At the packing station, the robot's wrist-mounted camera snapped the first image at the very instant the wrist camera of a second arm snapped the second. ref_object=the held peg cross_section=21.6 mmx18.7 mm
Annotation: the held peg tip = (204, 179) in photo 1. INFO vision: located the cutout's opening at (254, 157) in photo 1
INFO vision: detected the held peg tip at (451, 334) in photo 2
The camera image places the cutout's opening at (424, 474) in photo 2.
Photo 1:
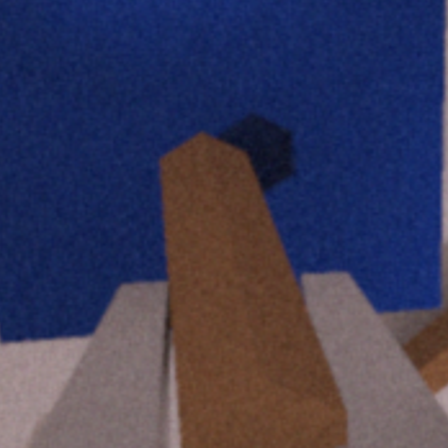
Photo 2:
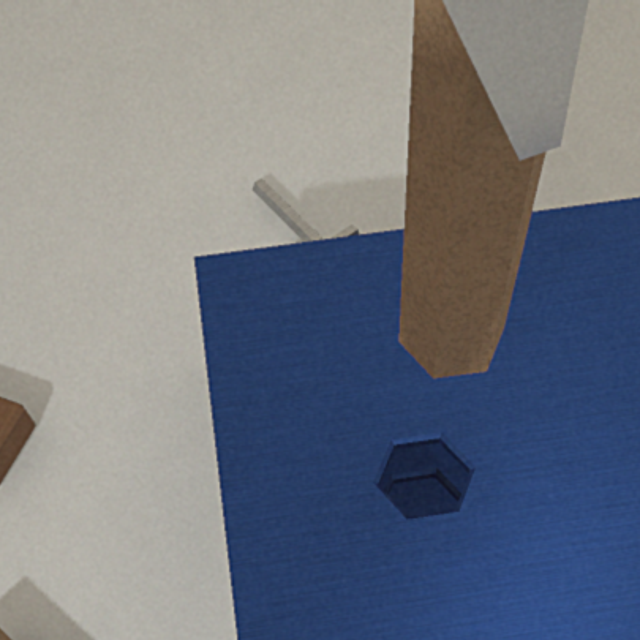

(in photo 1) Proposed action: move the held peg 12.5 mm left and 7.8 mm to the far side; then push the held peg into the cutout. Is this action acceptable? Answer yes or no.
No. That move goes the wrong way. Swing the held peg's tail end 2.3° left, pivoting on its tip. Shift the held peg 12.5 mm right and 7.8 mm to the far side. Then push it straight in.
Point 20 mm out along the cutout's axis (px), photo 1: (261, 182)
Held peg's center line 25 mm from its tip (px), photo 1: (213, 219)
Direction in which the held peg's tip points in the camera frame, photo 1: [-0.10, -0.34, 0.93]
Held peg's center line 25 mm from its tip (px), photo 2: (463, 253)
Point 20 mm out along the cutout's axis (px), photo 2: (429, 431)
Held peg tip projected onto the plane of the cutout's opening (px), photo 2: (440, 422)
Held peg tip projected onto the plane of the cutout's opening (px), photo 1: (201, 137)
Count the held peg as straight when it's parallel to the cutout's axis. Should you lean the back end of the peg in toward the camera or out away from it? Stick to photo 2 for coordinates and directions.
away
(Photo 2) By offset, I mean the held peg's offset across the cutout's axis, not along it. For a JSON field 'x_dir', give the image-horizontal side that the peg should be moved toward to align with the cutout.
left
